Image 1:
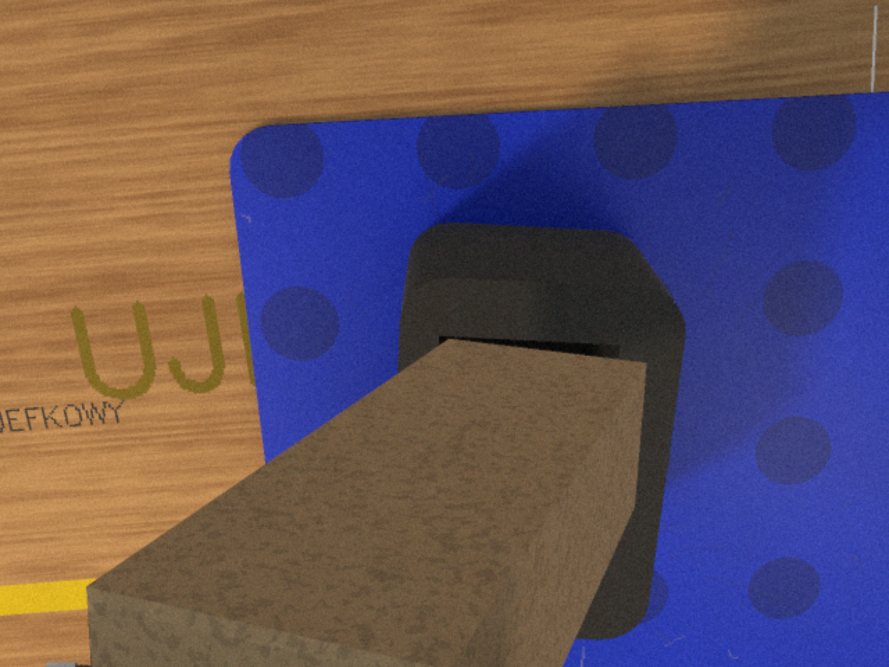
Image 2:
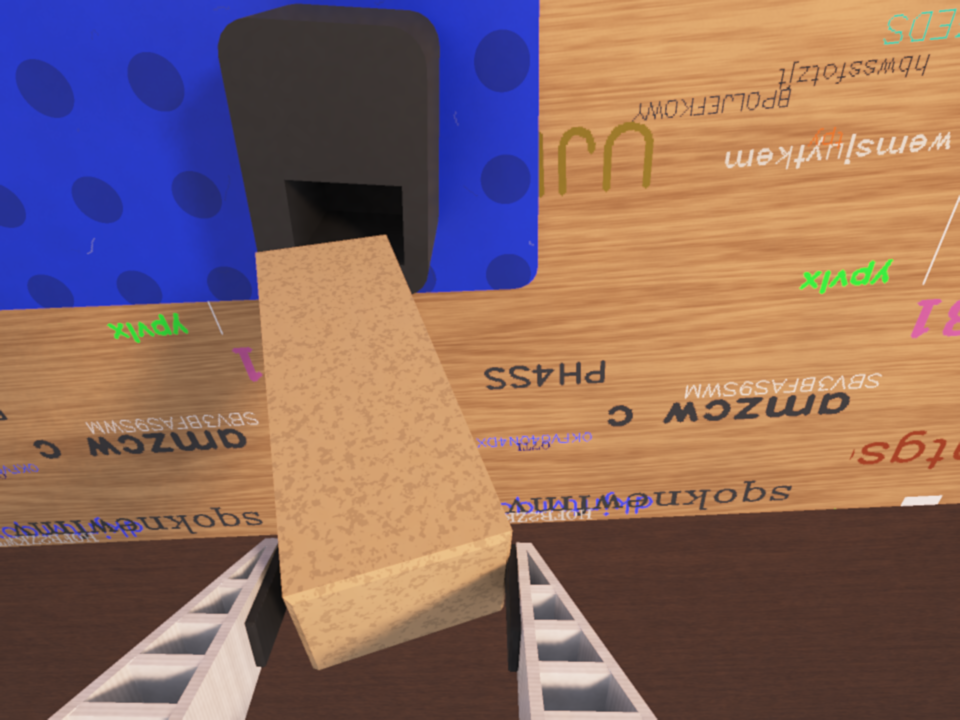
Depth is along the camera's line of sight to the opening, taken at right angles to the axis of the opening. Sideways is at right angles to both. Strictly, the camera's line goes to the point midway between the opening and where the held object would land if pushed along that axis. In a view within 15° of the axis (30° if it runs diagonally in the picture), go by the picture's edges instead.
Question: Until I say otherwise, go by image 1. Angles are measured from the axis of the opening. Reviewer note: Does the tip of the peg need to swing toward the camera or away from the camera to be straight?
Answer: The tip needs to swing 10° toward the camera.
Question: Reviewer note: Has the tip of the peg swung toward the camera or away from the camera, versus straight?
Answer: The tip has swung 10° away from the camera.
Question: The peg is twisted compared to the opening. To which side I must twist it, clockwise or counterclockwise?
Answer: Clockwise
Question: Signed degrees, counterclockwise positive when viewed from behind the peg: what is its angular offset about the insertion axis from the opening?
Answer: +2
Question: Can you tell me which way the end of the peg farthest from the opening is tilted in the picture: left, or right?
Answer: Left
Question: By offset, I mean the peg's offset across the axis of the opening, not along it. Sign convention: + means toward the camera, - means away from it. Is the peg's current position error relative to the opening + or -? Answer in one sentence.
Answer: The error is +.
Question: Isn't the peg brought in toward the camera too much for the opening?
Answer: Yes
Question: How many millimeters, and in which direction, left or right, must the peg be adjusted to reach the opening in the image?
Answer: 2.8 mm, left
